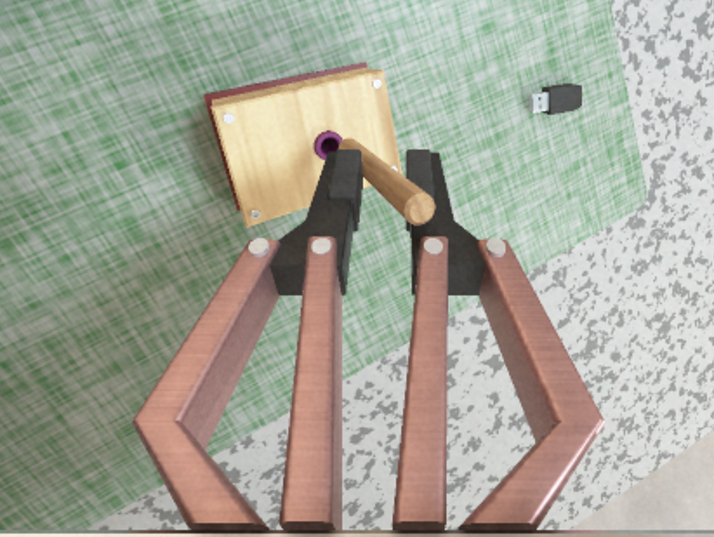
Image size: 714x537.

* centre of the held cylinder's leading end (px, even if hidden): x=348, y=147
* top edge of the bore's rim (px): x=329, y=137
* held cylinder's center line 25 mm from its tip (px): x=365, y=162
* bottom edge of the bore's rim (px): x=330, y=155
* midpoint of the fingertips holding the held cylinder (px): x=383, y=166
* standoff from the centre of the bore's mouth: 30 mm
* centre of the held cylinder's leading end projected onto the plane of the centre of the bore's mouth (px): x=329, y=134
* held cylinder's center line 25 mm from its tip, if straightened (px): x=368, y=162
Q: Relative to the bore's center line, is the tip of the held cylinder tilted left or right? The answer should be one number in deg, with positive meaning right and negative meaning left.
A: 3
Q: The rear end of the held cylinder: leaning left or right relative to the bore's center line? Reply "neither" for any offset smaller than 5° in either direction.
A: neither
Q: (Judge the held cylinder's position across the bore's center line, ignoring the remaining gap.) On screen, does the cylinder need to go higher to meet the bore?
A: No
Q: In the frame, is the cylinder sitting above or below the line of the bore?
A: Above
